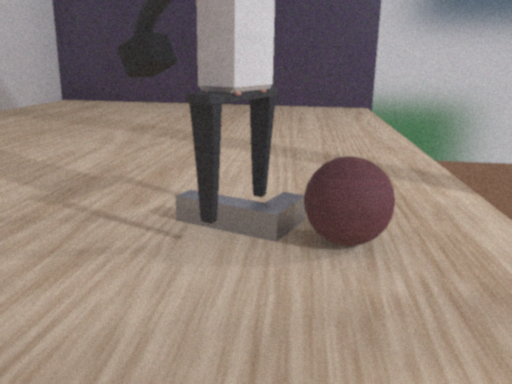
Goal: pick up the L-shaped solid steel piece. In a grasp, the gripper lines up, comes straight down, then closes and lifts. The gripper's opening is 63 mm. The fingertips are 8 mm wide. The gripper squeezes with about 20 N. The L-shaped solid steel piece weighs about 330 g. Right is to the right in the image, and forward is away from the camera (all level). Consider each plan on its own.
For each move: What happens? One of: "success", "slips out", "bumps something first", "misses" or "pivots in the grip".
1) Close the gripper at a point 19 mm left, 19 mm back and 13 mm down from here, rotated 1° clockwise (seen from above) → bumps something first
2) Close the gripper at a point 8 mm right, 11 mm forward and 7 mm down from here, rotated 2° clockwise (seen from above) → success
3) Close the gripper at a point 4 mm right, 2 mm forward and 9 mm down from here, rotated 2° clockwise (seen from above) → success
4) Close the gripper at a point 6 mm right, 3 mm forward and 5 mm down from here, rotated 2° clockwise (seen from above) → success
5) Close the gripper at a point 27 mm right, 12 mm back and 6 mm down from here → bumps something first
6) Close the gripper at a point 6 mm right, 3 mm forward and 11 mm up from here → misses
